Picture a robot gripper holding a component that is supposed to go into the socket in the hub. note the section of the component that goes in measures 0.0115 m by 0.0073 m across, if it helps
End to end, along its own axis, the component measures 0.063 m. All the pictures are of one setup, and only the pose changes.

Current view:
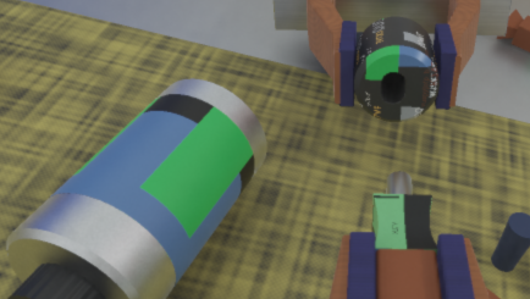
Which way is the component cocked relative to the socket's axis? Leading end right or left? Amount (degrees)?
0°
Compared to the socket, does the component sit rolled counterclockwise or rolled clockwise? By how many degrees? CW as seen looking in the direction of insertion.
0°
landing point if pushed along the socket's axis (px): (393, 88)

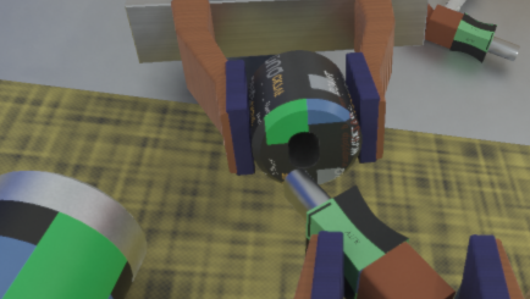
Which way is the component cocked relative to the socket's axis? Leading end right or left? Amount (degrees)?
28° left
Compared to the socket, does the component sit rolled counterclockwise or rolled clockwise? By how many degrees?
0°
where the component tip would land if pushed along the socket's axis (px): (289, 152)

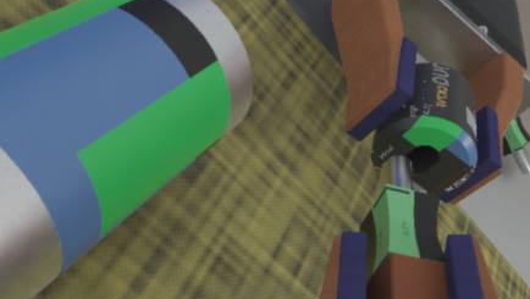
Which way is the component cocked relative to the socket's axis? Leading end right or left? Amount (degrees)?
7° left
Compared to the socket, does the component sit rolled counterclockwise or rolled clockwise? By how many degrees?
19° counterclockwise
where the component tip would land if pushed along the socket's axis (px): (398, 145)

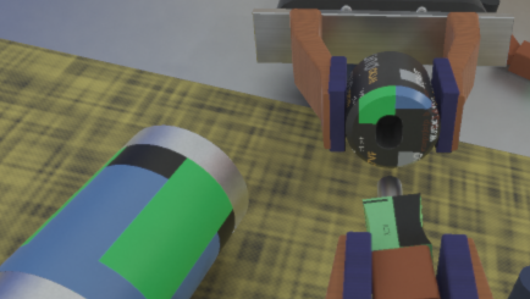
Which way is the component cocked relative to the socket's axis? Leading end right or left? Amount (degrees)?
2° left
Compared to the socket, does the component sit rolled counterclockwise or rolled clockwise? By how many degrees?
7° counterclockwise
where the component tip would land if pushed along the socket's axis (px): (384, 135)

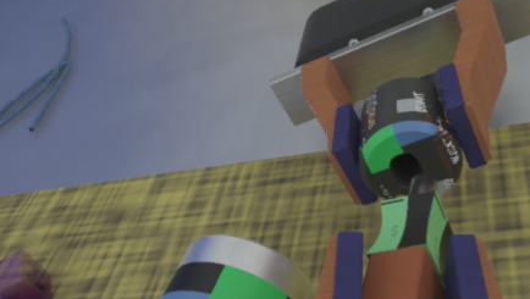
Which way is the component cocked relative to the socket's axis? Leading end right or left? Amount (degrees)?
10° right
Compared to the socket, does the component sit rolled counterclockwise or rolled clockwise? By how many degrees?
2° clockwise
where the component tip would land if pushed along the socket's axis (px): (424, 165)
